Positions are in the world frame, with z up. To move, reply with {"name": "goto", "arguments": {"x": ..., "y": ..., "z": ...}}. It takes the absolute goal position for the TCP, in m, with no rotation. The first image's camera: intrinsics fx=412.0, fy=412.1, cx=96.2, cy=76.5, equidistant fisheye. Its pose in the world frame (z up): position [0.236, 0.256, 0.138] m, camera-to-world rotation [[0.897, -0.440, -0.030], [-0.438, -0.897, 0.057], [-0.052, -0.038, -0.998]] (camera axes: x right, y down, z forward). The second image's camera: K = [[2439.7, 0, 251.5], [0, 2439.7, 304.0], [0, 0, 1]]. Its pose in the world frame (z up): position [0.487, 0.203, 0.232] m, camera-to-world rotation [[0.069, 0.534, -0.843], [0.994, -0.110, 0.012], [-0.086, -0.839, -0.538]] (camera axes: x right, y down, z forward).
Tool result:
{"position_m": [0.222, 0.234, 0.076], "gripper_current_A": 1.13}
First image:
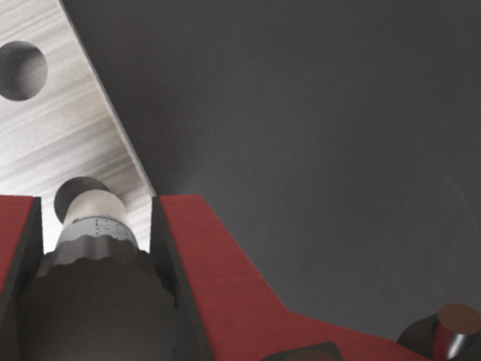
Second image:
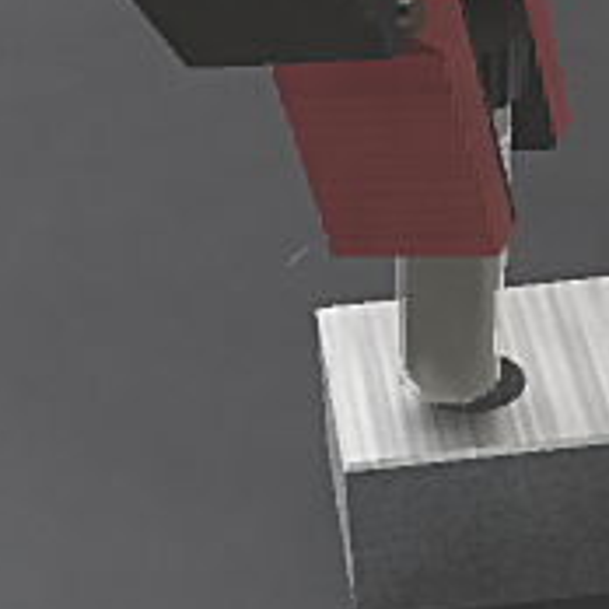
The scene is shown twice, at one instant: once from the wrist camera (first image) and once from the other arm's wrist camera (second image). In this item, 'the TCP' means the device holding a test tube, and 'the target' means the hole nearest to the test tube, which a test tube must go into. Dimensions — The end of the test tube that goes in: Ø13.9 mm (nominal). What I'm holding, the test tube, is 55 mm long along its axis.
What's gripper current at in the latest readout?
1.13 A
